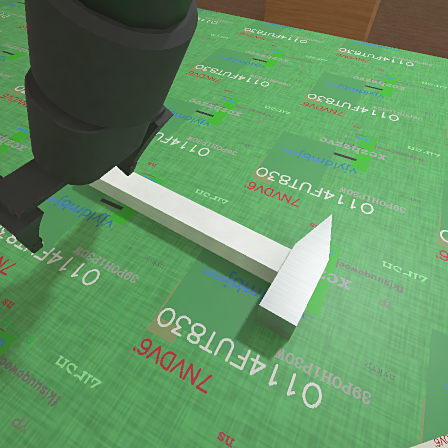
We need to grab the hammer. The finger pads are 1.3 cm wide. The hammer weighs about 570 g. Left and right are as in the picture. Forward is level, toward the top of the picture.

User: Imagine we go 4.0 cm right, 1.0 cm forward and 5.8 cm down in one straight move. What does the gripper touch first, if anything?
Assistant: The hammer
